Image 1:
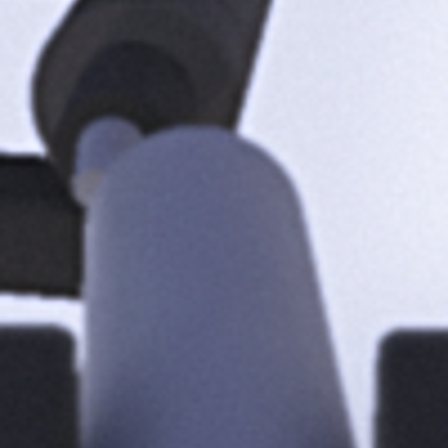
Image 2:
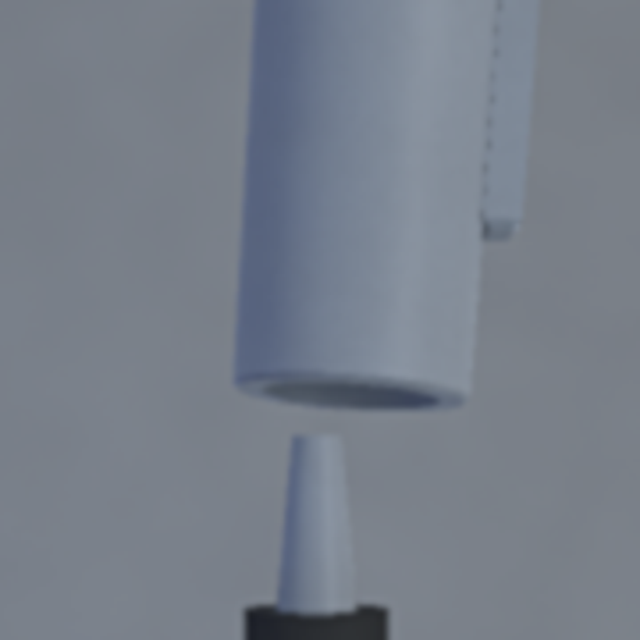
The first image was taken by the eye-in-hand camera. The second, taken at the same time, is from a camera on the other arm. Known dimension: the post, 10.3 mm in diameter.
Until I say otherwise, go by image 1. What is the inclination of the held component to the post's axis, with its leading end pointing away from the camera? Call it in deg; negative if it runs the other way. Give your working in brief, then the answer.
Leading end at (196, 231)
30 mm back along its center line: (212, 408)
If it were straight, that would be at (154, 376)
The difference has a component of 11.4 px away from the camera
At about 15.9 px/mm, that's 11.4 / 15.9 = 0.7 mm
Its back end leans asin(0.7 / 30) = 1° that way, so its leading end points towards the camera
Answer: -1
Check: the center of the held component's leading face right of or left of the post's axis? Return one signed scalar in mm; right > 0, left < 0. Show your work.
Leading end at (196, 231), post at (95, 188)
Gap along the axis ≈ 2.4 mm
Pushed straight on, it lands at (198, 222)
Its miss has a component of 108.8 px right
Scale that way ≈ 13.98 px/mm
Offset = 108.8 / 13.98 = 7.8 mm
Answer: 7.8
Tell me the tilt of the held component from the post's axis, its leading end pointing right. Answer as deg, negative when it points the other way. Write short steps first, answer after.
Leading end at (196, 231)
30 mm back along its center line: (212, 408)
If it were straight, that would be at (154, 376)
The difference has a component of 66.5 px right
At about 16.99 px/mm, that's 66.5 / 16.99 = 3.9 mm
Its back end leans asin(3.9 / 30) = 7° that way, so its leading end points left
Answer: -7
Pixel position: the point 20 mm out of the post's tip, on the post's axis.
(56, 272)
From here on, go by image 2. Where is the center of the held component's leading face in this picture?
(350, 396)
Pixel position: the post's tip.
(316, 434)
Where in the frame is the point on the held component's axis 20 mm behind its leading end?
(372, 71)
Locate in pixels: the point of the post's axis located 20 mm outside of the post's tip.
(316, 82)
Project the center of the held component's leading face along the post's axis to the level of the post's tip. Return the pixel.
(350, 434)
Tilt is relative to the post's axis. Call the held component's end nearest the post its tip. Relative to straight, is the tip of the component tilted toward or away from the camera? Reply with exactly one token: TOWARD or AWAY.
TOWARD
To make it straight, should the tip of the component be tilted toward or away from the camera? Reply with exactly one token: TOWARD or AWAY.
AWAY
